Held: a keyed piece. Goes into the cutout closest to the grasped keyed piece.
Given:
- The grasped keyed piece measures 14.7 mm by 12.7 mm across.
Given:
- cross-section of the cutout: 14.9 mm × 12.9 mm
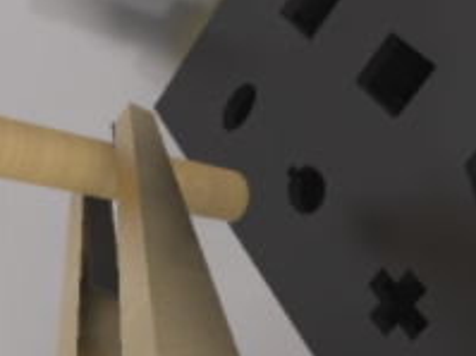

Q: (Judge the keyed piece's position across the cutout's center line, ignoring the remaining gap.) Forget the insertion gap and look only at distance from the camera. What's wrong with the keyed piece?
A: Too close to the camera.

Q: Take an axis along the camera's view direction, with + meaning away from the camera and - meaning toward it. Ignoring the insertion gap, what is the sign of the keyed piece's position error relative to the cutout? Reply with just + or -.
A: -

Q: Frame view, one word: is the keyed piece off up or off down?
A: down

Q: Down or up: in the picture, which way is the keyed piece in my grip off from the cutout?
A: down
